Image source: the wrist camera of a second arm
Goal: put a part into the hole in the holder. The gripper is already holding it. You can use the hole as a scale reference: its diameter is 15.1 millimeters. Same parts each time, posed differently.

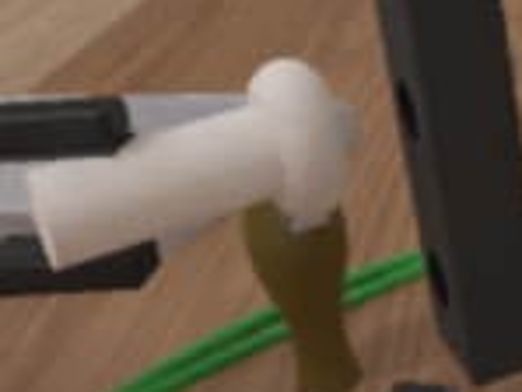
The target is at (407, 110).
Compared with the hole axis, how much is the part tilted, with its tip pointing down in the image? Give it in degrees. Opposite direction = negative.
-3
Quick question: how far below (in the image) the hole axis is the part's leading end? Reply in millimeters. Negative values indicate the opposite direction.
-0.6

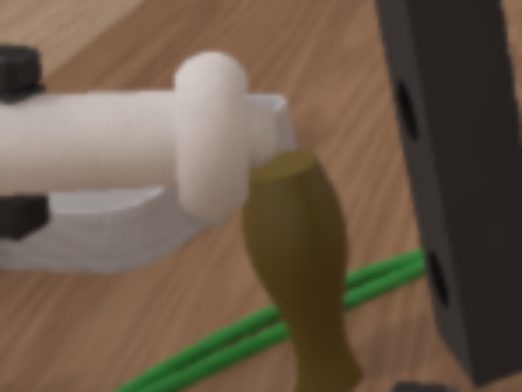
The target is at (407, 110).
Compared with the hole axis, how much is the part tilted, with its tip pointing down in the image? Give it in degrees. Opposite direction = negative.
+13
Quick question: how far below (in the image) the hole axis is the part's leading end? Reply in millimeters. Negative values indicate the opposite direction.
-2.6

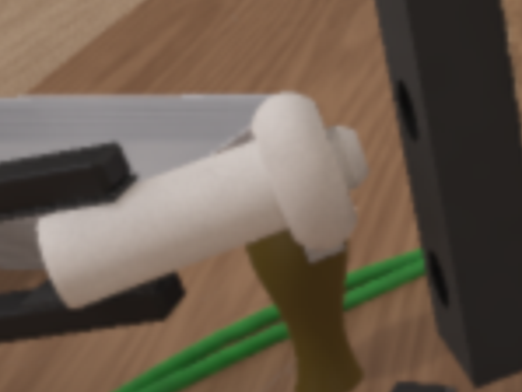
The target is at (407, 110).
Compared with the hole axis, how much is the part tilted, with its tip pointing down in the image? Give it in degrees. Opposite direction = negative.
-5
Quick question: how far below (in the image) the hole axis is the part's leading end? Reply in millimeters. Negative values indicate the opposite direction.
+6.1

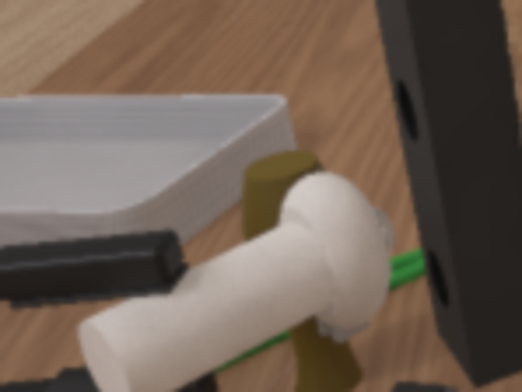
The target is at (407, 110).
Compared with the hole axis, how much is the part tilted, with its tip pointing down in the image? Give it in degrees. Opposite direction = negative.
-9
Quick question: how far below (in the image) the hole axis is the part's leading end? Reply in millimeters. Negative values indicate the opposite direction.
+24.3
